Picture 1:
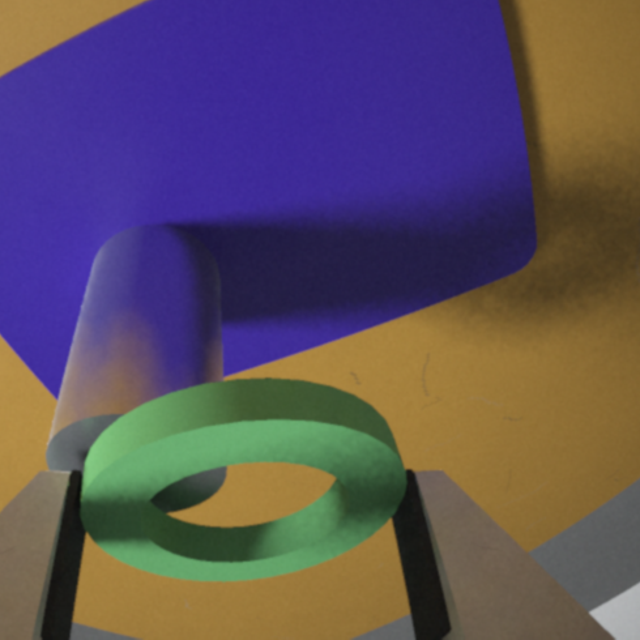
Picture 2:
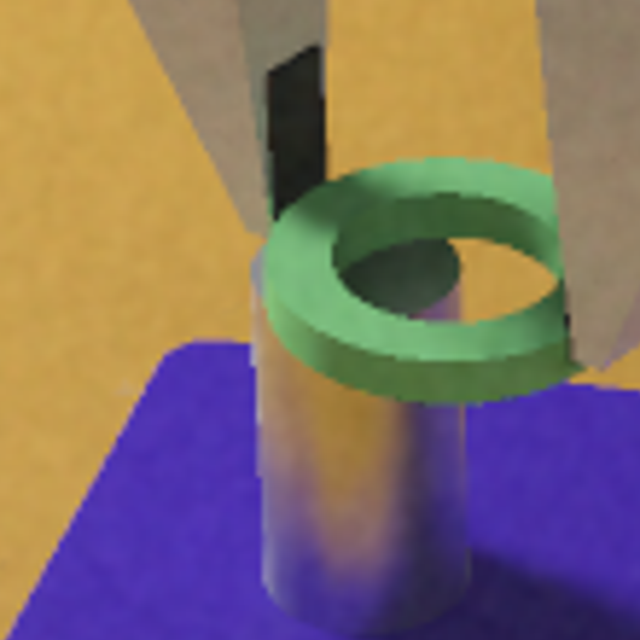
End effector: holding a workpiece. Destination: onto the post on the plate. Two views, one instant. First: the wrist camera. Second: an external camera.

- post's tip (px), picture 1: (135, 470)
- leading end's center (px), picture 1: (241, 480)
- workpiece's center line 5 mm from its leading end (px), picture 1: (245, 517)
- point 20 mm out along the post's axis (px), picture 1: (122, 631)
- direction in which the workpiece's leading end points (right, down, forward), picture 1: [-0.06, -0.55, 0.83]
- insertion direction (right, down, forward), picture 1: [-0.01, -0.55, 0.83]
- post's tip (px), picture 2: (355, 269)
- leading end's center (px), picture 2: (447, 301)
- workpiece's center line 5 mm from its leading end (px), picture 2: (448, 260)
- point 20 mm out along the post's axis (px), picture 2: (348, 98)
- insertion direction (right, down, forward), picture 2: [-0.01, 0.84, 0.55]
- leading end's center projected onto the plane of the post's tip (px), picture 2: (447, 310)
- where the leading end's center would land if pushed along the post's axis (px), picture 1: (241, 473)

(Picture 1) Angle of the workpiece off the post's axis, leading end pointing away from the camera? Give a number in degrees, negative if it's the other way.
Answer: 0

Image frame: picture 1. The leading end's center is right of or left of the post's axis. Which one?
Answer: right

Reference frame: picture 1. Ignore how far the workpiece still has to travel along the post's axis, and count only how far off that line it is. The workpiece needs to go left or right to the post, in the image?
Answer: Left

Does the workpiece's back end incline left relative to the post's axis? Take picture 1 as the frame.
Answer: no

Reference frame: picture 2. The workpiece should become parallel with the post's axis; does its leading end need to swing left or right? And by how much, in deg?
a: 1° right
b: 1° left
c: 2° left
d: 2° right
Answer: d
